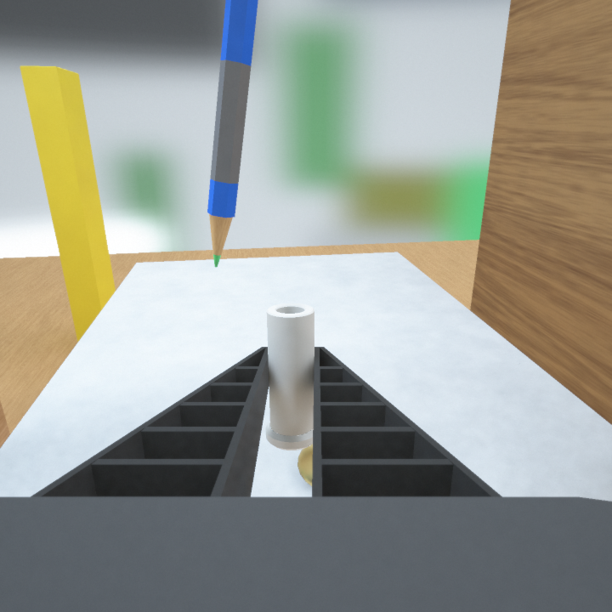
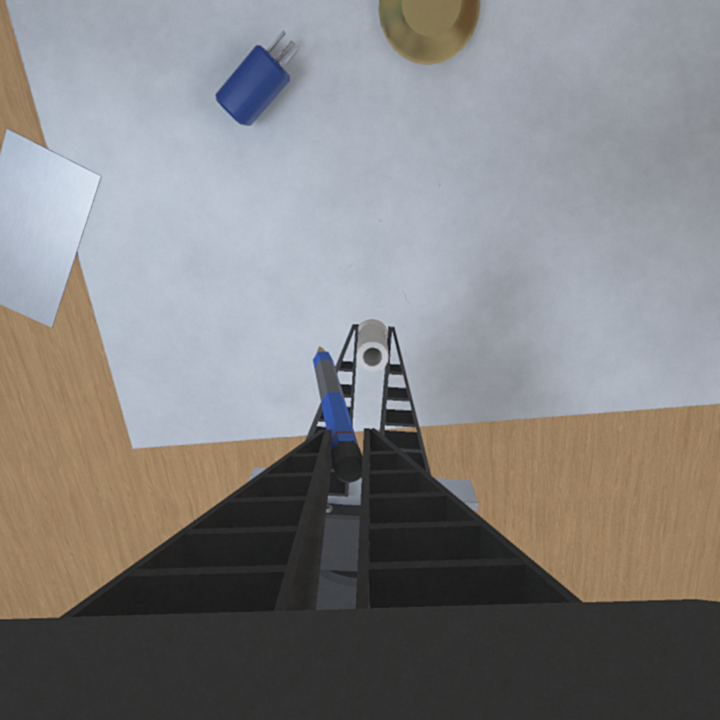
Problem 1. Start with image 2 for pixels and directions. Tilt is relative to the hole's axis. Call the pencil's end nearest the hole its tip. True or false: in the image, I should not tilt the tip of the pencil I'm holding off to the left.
True
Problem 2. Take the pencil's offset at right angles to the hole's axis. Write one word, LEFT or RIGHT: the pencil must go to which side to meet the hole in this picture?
RIGHT
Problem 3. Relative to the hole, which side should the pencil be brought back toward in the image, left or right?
Right
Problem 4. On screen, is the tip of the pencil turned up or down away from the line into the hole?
up
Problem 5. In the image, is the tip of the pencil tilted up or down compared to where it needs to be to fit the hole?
up
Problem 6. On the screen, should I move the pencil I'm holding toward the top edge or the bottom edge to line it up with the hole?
bottom
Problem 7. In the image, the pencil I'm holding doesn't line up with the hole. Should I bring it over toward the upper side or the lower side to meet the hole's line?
lower
